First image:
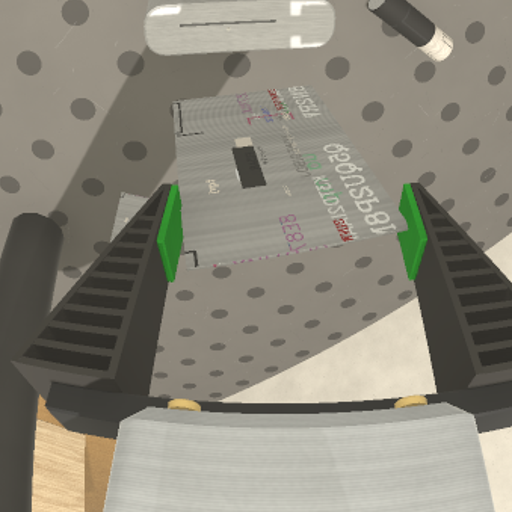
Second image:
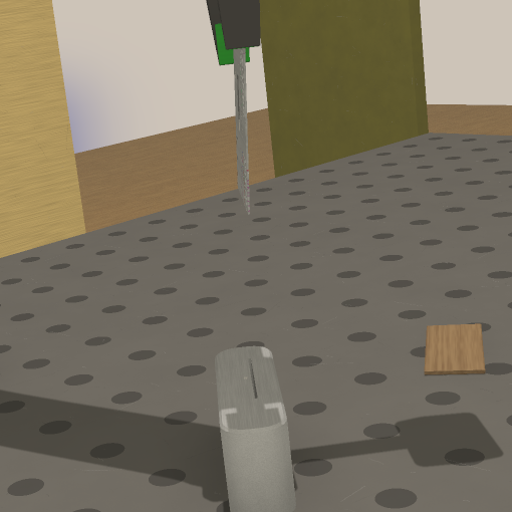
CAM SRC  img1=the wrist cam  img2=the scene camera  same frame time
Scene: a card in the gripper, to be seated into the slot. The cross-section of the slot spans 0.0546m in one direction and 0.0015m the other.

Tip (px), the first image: (243, 93)
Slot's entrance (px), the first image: (228, 23)
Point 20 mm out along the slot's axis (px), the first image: (231, 36)
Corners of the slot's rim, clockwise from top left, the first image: (180, 24), (275, 19), (275, 22), (181, 26)
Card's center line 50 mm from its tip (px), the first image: (271, 166)
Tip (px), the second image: (243, 200)
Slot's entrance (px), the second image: (252, 377)
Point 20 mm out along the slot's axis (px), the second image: (248, 339)
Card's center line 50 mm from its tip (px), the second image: (240, 96)
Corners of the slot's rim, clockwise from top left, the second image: (248, 359), (250, 358), (257, 397), (254, 397)
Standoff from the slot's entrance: 90 mm
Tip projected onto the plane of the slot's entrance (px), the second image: (262, 374)
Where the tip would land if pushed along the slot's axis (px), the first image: (224, 14)
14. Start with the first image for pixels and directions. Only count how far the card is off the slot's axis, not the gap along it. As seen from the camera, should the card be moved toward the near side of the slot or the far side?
far
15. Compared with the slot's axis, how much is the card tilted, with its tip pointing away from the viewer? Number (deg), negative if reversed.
3.8
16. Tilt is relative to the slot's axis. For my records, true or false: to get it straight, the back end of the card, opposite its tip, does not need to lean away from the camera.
False
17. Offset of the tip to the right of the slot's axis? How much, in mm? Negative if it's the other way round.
-1
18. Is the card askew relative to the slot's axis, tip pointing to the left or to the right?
Left
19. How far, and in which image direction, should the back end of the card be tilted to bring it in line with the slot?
3.3° to the left
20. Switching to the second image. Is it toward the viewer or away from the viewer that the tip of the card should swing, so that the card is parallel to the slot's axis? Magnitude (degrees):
Toward, 2.4°
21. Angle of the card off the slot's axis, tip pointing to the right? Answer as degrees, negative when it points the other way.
-4.4
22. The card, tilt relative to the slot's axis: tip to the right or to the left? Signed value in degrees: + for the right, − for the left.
-4.4
